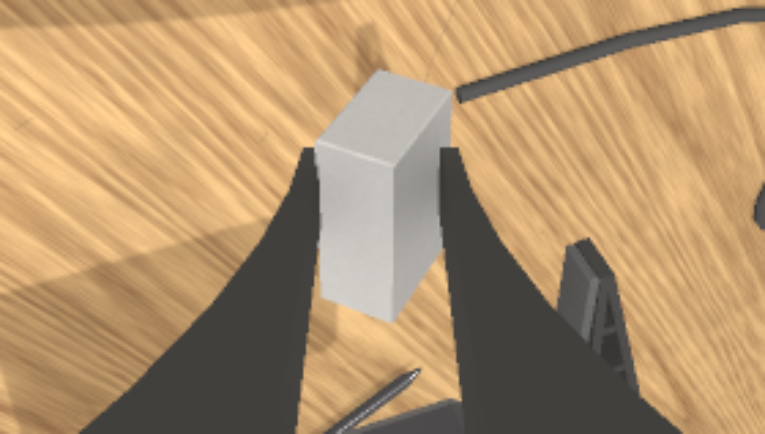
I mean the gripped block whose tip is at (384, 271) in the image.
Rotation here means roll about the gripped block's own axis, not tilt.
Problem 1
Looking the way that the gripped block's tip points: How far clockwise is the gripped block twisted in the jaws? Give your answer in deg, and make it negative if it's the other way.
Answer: +27
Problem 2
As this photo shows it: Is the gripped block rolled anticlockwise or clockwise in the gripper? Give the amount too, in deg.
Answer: clockwise, 27 deg
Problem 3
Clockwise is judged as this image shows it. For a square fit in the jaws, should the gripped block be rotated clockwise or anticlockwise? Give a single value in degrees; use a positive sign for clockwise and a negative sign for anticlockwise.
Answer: -27
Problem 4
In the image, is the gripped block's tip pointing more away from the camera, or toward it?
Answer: away
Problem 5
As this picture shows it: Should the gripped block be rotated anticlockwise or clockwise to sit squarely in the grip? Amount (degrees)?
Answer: anticlockwise, 27 deg
